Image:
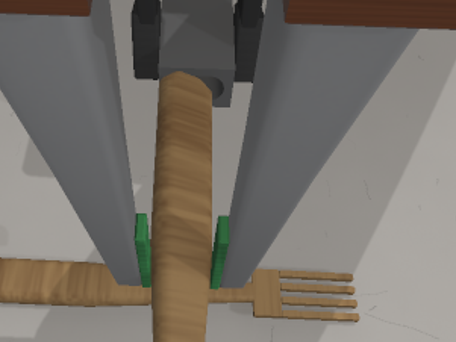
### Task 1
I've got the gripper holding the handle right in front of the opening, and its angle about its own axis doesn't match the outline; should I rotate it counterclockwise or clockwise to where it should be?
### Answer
Rotate it 23.1° counterclockwise.
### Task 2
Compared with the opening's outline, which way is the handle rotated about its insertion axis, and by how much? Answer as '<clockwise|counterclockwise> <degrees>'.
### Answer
clockwise 23.1
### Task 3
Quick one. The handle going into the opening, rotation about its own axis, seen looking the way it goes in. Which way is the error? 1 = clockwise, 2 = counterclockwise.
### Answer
1
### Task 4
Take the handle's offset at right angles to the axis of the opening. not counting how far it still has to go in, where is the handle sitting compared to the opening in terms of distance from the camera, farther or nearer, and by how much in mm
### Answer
nearer, 8 mm
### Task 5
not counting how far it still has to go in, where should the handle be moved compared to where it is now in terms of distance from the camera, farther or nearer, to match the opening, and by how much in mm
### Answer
farther, 8 mm
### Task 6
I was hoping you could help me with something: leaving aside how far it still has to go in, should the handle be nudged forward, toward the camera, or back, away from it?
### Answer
back
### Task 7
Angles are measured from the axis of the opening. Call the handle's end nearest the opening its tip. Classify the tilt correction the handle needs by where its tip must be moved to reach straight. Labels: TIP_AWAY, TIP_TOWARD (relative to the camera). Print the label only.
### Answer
TIP_AWAY
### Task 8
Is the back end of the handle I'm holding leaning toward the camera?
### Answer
No.
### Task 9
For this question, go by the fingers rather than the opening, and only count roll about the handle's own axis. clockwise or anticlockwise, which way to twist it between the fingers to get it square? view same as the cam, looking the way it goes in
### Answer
anticlockwise
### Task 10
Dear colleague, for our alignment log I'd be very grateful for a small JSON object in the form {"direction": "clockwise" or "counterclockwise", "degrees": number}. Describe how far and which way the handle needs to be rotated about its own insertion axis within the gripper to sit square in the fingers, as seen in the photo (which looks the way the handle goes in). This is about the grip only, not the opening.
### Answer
{"direction": "counterclockwise", "degrees": 23.1}
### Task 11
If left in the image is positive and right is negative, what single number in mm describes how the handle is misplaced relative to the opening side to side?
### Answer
+3 mm
